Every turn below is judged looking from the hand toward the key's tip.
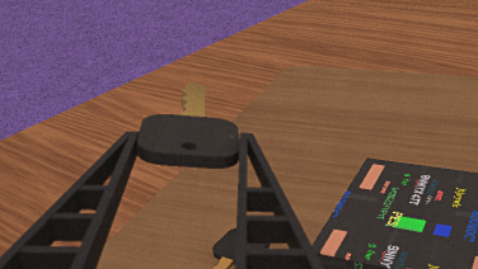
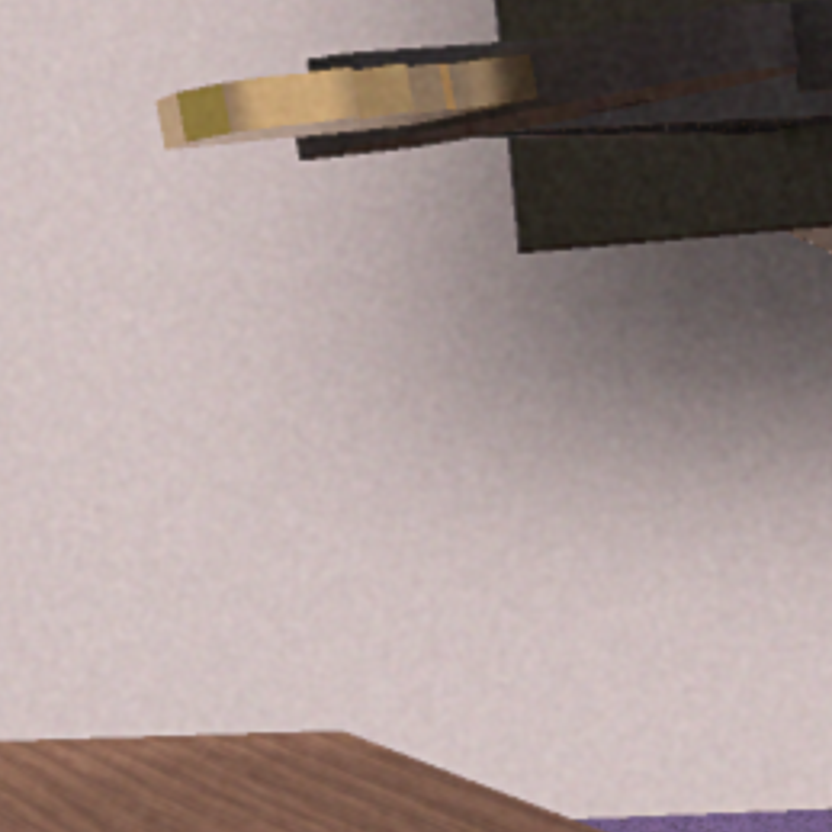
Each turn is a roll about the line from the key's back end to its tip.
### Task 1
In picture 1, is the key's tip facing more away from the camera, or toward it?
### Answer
away

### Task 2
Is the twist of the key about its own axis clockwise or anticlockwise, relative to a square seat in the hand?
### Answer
clockwise
